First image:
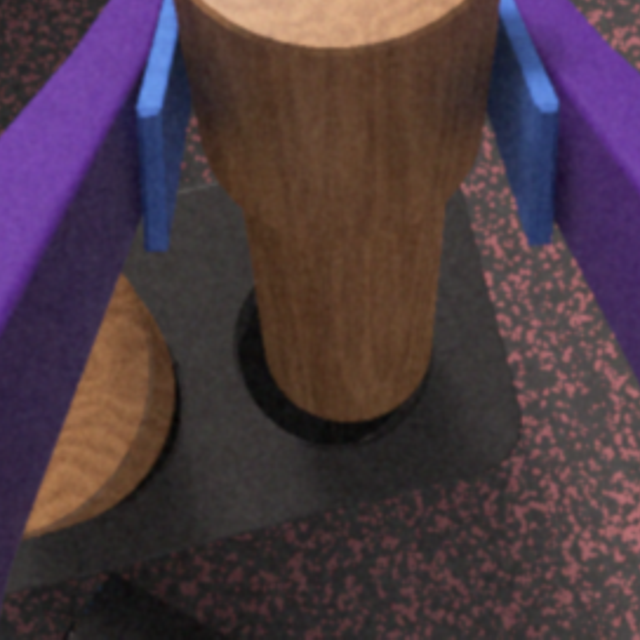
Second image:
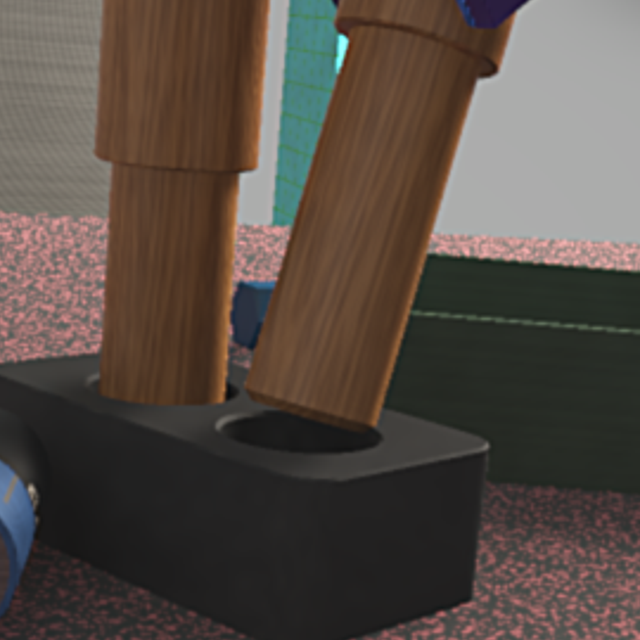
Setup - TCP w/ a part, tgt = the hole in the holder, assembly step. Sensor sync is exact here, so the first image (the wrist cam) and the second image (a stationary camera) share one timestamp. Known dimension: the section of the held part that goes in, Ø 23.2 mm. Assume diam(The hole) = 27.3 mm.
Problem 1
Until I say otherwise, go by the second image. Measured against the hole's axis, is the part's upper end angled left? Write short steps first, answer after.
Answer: Tip at [307, 416]
50 mm back along its center line: [390, 133]
If it were straight, that would be at [332, 118]
The difference has a component of 61.1 px right
At about 6.02 px/mm, that's 61.1 / 6.02 = 10.1 mm
Its upper end leans asin(10.1 / 50) = 12° that way, so its tip points left
So: No

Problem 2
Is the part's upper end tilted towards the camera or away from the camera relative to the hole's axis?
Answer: Away

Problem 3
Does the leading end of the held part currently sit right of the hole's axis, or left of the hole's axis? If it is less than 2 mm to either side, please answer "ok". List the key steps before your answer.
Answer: Tip at [307, 416], hole at [299, 431]
Gap along the axis ≈ 3.1 mm
Pushed straight in, it lands at [305, 433]
Its miss has a component of 6.2 px right
Scale that way ≈ 5.88 px/mm
Offset = 6.2 / 5.88 = 1.1 mm
So: ok

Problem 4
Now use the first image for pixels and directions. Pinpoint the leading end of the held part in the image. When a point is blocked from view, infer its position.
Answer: [348, 344]

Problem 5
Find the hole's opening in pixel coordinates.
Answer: [333, 346]

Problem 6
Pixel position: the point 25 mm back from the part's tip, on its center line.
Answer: [346, 271]

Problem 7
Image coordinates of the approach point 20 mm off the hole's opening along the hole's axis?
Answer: [341, 334]

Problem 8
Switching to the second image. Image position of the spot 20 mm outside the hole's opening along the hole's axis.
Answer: [309, 316]

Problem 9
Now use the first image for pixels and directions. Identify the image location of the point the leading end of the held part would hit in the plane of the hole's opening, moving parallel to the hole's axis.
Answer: [347, 346]

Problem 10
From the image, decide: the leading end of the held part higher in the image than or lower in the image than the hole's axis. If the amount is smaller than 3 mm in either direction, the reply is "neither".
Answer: neither

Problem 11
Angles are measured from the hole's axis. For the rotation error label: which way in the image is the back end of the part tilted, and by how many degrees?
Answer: Left, 4°

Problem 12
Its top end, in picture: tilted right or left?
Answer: left
